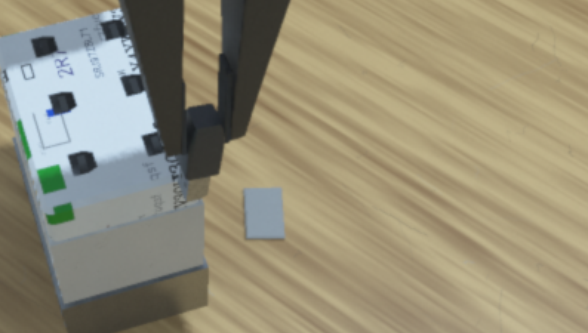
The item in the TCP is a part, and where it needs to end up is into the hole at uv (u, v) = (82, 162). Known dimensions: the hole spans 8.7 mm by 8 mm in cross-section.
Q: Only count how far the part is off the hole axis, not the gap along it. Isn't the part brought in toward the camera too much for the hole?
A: Yes
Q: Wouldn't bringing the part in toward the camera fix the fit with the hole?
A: No
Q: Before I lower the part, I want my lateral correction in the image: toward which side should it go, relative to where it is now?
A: The left.
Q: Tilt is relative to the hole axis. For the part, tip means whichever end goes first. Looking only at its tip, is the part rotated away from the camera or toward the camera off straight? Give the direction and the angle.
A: Toward the camera, 7°
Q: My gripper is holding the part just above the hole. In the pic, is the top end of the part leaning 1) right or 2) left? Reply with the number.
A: 1
